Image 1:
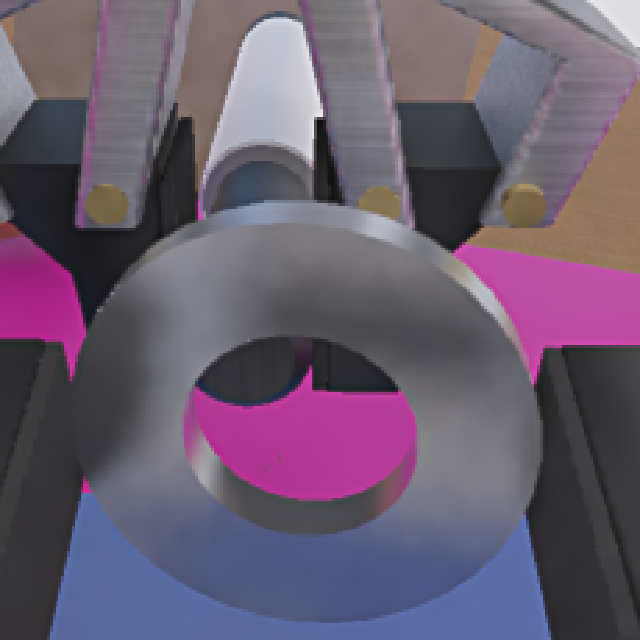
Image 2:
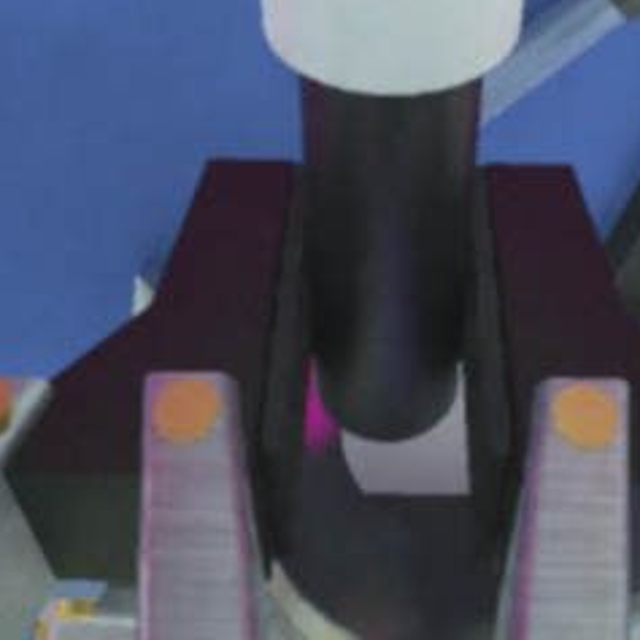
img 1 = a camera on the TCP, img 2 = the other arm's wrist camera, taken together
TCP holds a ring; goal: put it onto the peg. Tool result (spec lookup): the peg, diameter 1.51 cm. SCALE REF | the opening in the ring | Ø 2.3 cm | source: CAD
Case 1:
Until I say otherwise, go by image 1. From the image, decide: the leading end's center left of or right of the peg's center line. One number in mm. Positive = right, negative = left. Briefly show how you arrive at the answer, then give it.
Leading end at [304, 407], peg at [244, 359]
Gap along the axis ≈ 8.4 mm
Pushed straight on, it lands at [304, 363]
Its miss has a component of 60.1 px right
Scale that way ≈ 9.1 px/mm
Offset = 60.1 / 9.1 = 6.6 mm
Final answer: 6.6
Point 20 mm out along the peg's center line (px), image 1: [231, 478]
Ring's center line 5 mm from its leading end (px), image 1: [298, 437]
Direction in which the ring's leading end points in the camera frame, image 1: [0.13, -0.34, 0.93]
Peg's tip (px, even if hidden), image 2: [386, 386]
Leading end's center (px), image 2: [445, 432]
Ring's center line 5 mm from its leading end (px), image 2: [438, 458]
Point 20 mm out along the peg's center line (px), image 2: [384, 495]
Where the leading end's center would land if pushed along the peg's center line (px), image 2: [448, 384]
